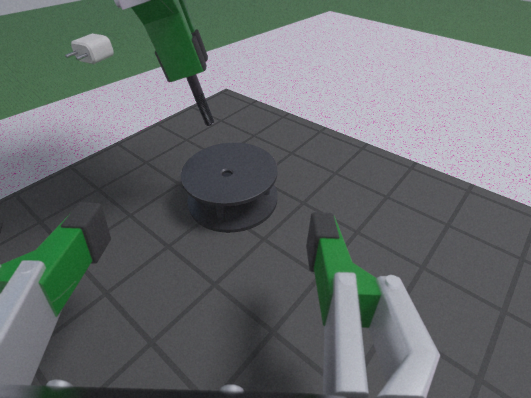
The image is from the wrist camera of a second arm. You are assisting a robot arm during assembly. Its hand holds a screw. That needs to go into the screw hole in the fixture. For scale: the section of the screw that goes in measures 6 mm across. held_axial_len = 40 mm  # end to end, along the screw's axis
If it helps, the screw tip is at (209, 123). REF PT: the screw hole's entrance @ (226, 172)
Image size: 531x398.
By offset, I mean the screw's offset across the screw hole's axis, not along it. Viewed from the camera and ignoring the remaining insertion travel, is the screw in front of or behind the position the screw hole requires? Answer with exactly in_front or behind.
behind
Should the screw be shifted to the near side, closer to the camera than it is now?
Yes
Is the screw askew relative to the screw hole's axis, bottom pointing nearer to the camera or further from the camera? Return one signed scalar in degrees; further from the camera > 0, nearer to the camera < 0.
3
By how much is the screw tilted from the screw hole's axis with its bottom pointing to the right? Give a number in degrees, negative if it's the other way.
11
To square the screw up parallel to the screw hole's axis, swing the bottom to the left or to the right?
left
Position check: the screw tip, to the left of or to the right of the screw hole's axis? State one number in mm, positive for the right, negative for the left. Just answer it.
-6
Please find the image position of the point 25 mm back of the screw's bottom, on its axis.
(195, 85)
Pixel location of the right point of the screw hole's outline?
(232, 171)
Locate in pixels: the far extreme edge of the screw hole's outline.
(226, 169)
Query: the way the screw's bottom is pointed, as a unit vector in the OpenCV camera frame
[0.19, 0.65, 0.73]
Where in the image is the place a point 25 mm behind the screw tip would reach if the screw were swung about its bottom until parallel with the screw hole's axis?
(203, 82)
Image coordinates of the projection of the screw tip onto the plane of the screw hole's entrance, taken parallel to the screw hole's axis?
(216, 166)
